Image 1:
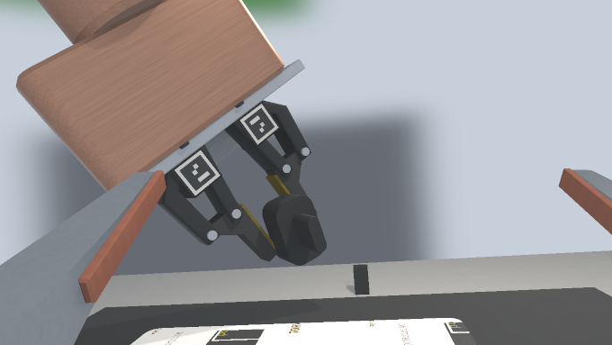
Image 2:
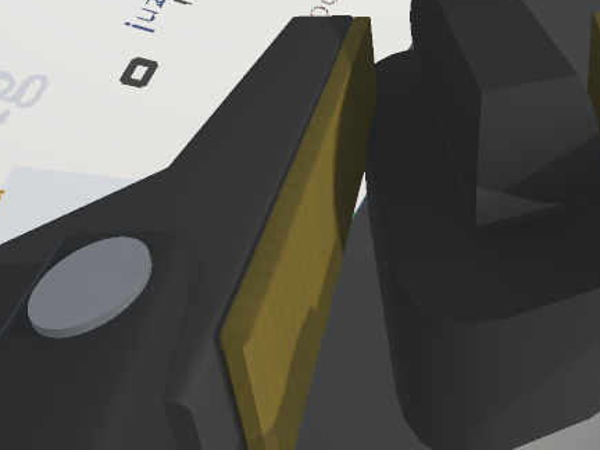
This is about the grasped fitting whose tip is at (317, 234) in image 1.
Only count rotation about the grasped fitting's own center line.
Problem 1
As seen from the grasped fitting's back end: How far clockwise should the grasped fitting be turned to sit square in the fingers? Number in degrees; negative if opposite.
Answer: 17
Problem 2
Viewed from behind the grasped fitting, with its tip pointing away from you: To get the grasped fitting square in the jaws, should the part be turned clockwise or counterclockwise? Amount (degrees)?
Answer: clockwise, 17°
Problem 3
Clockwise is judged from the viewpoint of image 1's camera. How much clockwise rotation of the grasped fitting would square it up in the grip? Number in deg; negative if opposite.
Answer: -17
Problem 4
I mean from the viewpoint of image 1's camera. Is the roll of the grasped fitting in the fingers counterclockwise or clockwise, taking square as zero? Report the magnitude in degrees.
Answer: clockwise, 17°
